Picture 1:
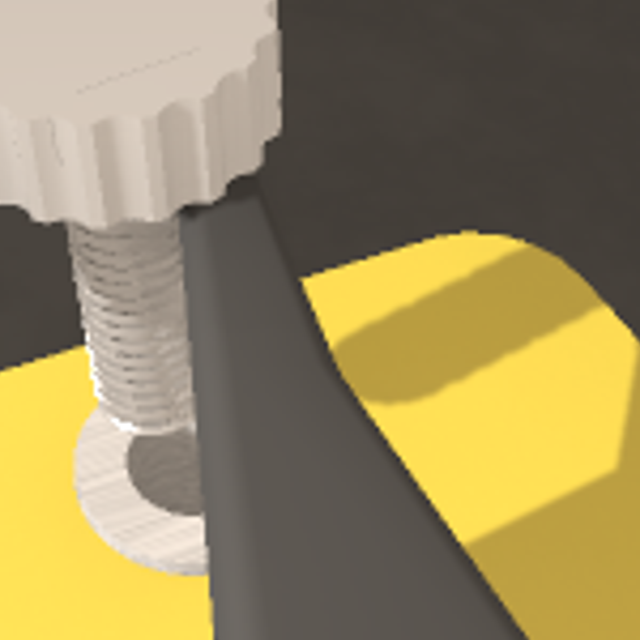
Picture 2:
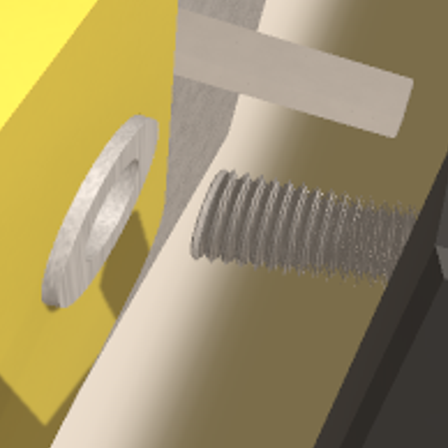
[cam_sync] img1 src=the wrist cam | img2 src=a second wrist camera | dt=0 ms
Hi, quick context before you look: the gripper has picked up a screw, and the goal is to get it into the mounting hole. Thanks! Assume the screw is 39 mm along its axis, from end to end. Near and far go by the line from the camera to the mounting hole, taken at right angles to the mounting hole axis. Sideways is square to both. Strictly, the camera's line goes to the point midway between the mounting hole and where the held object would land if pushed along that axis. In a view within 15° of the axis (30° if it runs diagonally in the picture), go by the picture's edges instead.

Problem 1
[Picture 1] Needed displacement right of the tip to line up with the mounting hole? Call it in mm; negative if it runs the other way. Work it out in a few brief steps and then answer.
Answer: Tip at (153, 392), mounting hole at (189, 461)
Gap along the axis ≈ 9.8 mm
Pushed straight in, it lands at (153, 464)
Its miss has a component of 36.0 px left
Scale that way ≈ 11.33 px/mm
Offset = 36.0 / 11.33 = 3.2 mm
Final answer: +3.2
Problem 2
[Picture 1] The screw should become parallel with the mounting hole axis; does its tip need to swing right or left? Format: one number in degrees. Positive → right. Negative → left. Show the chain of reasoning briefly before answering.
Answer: Tip at (153, 392)
30 mm back along its center line: (116, 118)
If it were straight, that would be at (155, 122)
The difference has a component of 39.1 px left
At about 13.78 px/mm, that's 39.1 / 13.78 = 2.8 mm
Its rear end leans asin(2.8 / 30) = 5° that way, so its tip points right
Final answer: -5
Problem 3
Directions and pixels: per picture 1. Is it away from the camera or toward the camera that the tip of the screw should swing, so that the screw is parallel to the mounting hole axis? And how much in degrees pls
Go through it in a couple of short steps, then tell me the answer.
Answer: If it were straight, the screw would be seen about 39° from end-on
It's seen about 41° from end-on
Its rear end leans 41 - 39 = 2° away from the camera, so its tip points toward the camera
Final answer: away, 2°
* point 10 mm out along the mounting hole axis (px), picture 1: (191, 388)
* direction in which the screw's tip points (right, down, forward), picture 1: [0.13, 0.80, 0.58]
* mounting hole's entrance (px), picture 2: (113, 209)
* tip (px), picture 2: (207, 212)
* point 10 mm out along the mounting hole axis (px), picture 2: (203, 232)
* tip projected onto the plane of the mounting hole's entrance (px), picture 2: (117, 189)
